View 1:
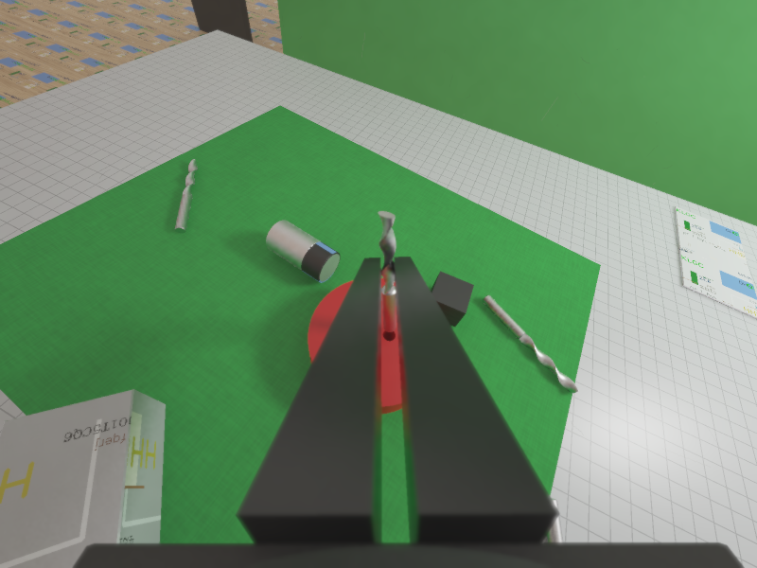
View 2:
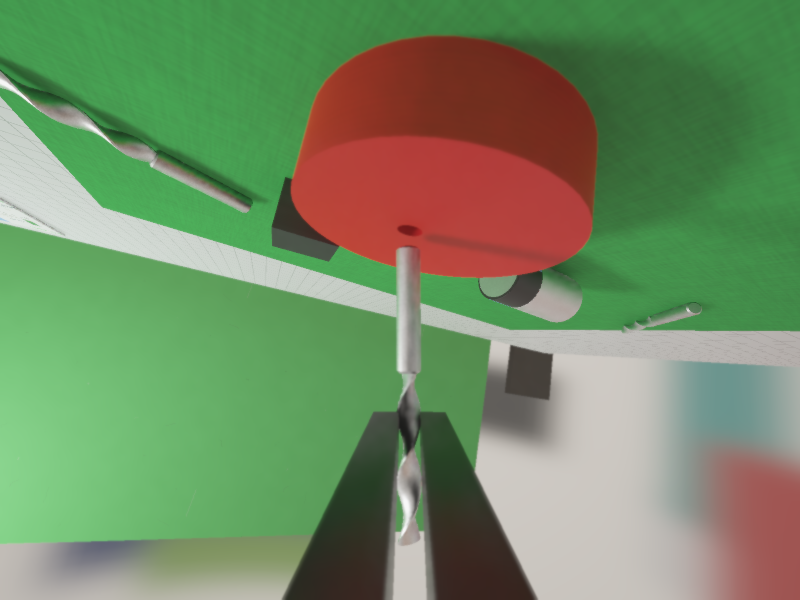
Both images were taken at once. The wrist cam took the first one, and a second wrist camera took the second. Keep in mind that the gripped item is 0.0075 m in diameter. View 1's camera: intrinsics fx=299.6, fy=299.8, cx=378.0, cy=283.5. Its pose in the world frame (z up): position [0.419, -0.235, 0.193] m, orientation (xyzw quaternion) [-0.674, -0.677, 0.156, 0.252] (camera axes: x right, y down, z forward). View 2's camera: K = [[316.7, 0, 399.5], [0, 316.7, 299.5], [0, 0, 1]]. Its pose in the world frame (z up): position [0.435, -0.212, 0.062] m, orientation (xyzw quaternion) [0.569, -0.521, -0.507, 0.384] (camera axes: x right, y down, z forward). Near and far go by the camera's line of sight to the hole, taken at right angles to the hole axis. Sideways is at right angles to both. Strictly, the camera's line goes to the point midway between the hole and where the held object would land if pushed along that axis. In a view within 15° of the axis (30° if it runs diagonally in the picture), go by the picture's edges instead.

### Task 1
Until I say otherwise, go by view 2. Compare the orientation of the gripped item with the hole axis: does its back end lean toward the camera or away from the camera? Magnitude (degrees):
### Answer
Away, 5 deg
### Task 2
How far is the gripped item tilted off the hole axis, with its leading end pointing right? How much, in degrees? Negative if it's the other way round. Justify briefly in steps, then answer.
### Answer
Leading end at (408,248)
50 mm back along its center line: (408,411)
If it were straight, that would be at (378,411)
The difference has a component of 30.7 px right
At about 3.42 px/mm, that's 30.7 / 3.42 = 9.0 mm
Its back end leans asin(9.0 / 50) = 10° that way, so its leading end points left
Answer: -10
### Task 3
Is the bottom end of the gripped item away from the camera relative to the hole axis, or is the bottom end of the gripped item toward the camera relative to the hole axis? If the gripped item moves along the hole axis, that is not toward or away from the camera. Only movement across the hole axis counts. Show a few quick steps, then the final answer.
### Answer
View 2: leading end at (408,248), hole at (409,230)
View 1: leading end at (389,327), hole at (389,335)
Let g be the gap along the axis, d the offset away from view 2's camera, and s the offset to the right in view 2
s ≈ 0.6 mm
In view 2 it looks 5.3 mm out along the axis: 0.92 g + 0.4 d = 5.3
In view 1 it looks 4.4 mm out along the axis: 0.44 g + 0.86 d - 0.26 s = 4.4
Solving: g = 4.4 mm, d = 3.0 mm
Answer: Away
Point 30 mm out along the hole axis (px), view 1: (398,312)
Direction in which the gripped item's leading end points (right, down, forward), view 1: [0.04, 0.63, 0.78]
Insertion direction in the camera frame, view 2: [0.18, -0.97, 0.19]
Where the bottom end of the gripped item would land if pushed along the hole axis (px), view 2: (410,234)
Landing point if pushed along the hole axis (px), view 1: (388,330)
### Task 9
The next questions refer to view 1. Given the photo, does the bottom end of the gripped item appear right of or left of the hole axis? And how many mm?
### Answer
Left, 1.4 mm
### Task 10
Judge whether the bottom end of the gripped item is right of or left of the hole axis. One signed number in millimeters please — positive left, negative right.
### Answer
1.4
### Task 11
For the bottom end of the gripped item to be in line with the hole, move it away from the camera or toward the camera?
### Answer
Toward
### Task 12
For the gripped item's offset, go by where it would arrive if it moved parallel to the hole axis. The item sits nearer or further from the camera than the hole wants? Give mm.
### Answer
Further, 2.7 mm.
